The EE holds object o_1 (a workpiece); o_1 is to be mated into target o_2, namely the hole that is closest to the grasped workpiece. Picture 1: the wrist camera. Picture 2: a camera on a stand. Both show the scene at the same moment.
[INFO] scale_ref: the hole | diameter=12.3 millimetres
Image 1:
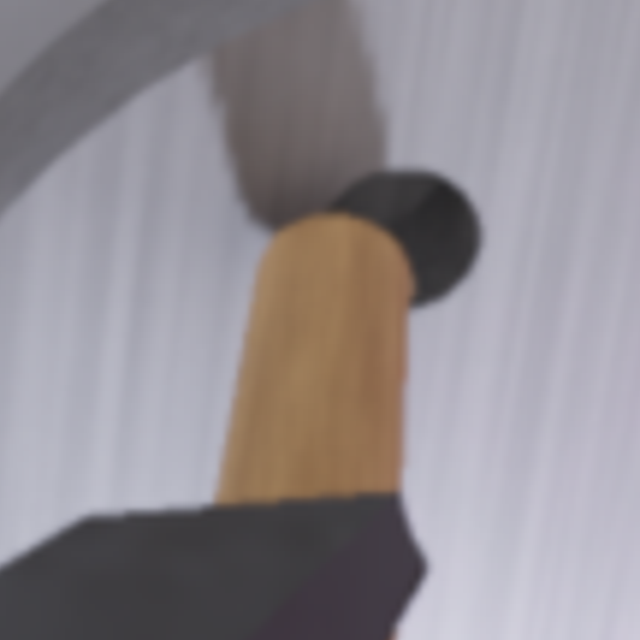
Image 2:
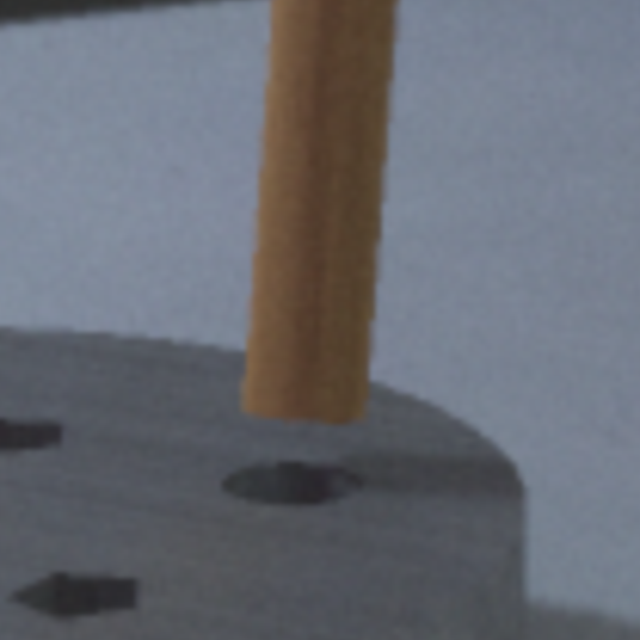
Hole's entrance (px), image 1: (401, 240)
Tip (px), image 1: (333, 282)
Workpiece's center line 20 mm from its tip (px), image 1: (320, 402)
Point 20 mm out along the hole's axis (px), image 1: (448, 350)
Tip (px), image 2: (304, 414)
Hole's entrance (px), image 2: (292, 483)
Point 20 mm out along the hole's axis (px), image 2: (292, 260)
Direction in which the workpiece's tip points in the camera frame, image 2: [-0.08, 0.99, 0.11]
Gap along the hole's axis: 4.7 mm
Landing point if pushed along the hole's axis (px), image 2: (304, 464)
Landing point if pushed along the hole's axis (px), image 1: (325, 258)
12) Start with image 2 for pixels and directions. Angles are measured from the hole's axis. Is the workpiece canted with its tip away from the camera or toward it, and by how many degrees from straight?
Tip toward the camera, 9°
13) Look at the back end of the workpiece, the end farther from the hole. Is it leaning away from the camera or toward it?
Away
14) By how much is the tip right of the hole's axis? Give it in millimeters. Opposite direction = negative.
+1.1
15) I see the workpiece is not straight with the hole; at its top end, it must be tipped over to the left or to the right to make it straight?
It must be tipped to the left.
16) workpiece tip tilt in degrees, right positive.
-4
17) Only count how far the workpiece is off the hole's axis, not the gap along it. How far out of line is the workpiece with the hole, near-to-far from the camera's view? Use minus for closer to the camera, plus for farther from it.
+5.6 mm
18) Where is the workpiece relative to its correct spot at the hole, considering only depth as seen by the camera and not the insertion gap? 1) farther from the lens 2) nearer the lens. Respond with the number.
1
